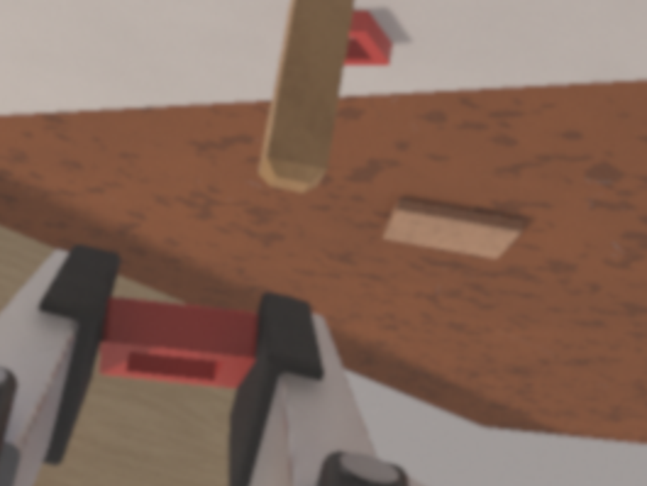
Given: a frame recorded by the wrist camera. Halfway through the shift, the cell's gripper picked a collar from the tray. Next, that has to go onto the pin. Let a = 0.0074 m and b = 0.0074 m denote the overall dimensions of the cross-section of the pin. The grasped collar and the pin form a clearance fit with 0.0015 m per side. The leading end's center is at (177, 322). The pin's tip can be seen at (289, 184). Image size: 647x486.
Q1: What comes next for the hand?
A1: Tilt the collar's back end 6° to the left and 5° further from the camera, pivoting on its leading end. Shift the collar 10.0 mm to the right. Then slide it straight on.
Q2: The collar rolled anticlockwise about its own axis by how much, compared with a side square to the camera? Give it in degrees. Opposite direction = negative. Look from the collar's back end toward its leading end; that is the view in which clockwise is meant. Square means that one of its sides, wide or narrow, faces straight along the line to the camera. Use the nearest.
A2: -3
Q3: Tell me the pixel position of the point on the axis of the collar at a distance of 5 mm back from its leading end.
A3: (173, 365)
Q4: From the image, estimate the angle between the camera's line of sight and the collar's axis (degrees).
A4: 75°
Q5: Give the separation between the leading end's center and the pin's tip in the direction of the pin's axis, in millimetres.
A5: 18.9 mm
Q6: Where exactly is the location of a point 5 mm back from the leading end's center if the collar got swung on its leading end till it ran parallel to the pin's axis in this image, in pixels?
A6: (169, 365)
